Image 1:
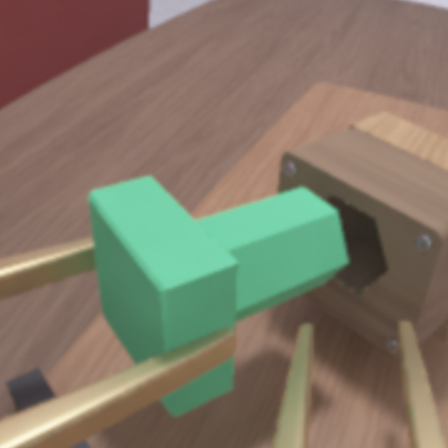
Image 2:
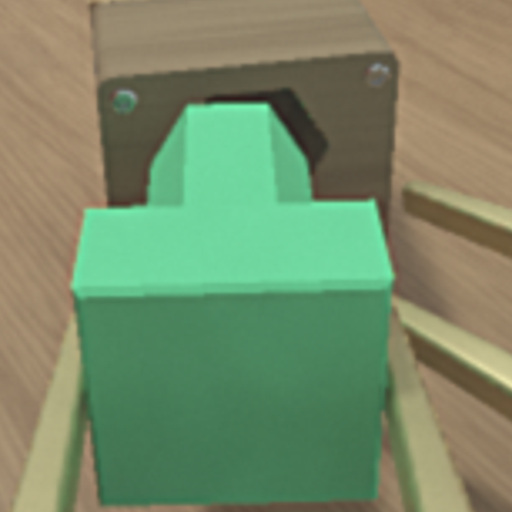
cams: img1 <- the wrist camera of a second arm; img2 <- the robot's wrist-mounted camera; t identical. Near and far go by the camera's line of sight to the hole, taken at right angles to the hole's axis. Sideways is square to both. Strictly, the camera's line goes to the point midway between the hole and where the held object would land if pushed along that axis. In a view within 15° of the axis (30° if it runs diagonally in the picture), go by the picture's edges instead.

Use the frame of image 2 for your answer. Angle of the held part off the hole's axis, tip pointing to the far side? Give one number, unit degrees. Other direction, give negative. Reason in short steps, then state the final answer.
Tip at (228, 163)
50 mm back along its center line: (233, 329)
If it were straight, that would be at (274, 328)
The difference has a component of 8.9 px to the near side
At about 4.46 px/mm, that's 8.9 / 4.46 = 2.0 mm
Its back end leans asin(2.0 / 50) = 2° that way, so its tip points to the far side
So: 2
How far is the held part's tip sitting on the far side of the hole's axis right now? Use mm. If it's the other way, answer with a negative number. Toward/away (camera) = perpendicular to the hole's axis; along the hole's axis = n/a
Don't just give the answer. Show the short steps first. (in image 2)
Image 2: tip at (228, 163), hole at (251, 154)
Image 1: tip at (314, 236), hole at (345, 246)
Let g be the gap along the axis, d the offset away from image 2's camera, and s the offset to the right in image 2
s ≈ -5.2 mm
In image 2 it looks 0.3 mm out along the axis: 0.57 g + 0.82 d + 0.02 s = 0.3
In image 1 it looks -8.0 mm across the axis (down is positive): 0.77 d + 0.64 s = -8.0
Solving: g = 9.4 mm, d = -6.1 mm
So: -6.1
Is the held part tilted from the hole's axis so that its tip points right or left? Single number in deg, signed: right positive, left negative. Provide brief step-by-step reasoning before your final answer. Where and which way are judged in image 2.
Tip at (228, 163)
50 mm back along its center line: (233, 329)
If it were straight, that would be at (274, 328)
The difference has a component of 39.8 px left
At about 5.98 px/mm, that's 39.8 / 5.98 = 6.7 mm
Its back end leans asin(6.7 / 50) = 8° that way, so its tip points right
So: 8
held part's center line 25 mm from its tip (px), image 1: (251, 259)
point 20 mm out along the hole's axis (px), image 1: (305, 269)
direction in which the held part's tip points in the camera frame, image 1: [0.71, -0.24, 0.66]
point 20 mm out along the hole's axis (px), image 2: (268, 207)
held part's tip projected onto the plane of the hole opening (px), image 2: (222, 139)
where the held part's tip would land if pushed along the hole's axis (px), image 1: (332, 225)
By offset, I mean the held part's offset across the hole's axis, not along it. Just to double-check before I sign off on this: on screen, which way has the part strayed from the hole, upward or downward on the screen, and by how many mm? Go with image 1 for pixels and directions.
Upward, 8.0 mm
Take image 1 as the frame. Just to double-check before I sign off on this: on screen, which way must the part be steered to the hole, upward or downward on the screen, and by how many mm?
Downward, 8.0 mm
